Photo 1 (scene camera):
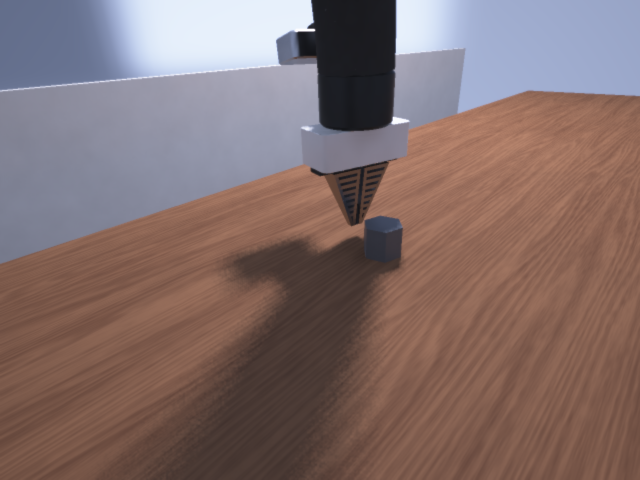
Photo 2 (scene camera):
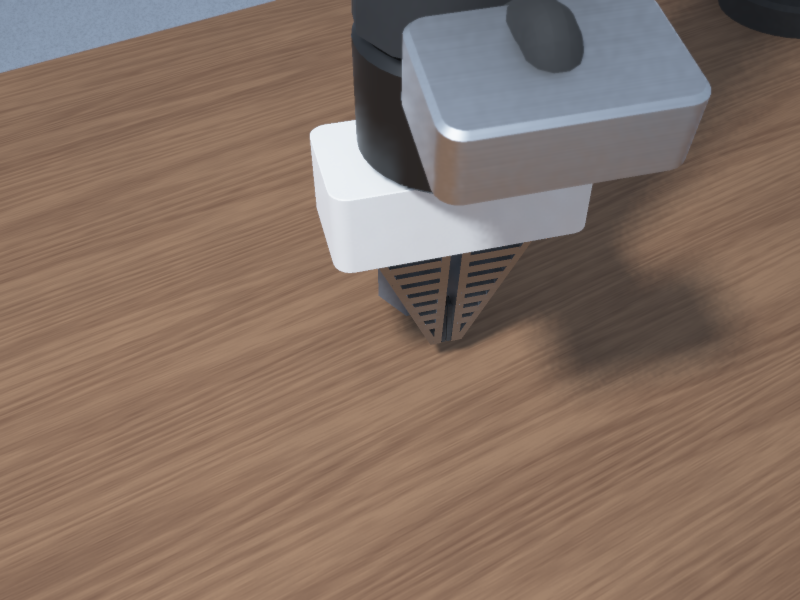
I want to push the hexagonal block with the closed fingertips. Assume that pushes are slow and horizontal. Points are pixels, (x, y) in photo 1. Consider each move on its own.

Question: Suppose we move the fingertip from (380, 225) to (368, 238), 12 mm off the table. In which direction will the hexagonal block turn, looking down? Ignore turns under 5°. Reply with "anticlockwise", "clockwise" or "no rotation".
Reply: anticlockwise

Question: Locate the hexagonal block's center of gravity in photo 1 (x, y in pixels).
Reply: (382, 238)

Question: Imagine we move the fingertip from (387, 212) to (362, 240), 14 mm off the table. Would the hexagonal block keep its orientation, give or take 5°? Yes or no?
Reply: No

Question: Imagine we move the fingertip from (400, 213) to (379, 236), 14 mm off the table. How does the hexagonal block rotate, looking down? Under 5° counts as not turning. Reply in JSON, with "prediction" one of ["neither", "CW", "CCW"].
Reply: {"prediction": "CCW"}

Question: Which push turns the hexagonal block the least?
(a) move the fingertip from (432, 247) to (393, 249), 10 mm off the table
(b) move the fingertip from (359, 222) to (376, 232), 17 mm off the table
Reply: (b)

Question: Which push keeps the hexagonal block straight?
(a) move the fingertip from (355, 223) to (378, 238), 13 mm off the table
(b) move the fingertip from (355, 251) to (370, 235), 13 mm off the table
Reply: (a)
